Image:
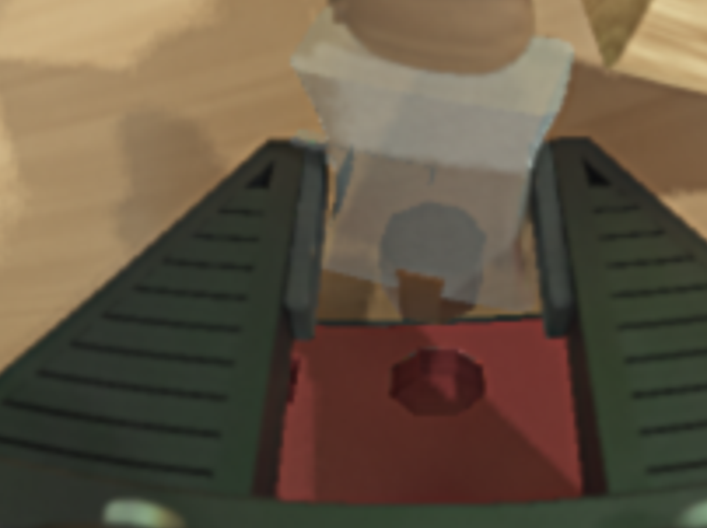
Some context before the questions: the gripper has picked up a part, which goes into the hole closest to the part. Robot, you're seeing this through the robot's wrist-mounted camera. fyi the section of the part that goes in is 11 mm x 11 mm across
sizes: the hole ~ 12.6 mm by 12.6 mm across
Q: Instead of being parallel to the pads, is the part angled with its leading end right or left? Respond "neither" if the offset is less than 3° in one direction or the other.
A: neither
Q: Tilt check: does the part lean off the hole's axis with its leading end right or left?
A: Left
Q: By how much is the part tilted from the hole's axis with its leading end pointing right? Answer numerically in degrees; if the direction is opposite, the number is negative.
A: -2
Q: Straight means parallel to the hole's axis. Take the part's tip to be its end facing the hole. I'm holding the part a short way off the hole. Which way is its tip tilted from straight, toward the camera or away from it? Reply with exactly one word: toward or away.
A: away
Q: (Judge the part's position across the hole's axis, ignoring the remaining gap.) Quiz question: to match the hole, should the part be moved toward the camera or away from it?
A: Away from it
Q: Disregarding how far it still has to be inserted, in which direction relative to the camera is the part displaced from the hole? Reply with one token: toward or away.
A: toward
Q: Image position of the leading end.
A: (432, 287)
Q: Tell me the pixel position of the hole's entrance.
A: (437, 380)
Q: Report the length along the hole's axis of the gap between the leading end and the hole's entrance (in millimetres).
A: 24.5 mm
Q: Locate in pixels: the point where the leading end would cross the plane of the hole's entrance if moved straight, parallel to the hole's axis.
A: (440, 410)
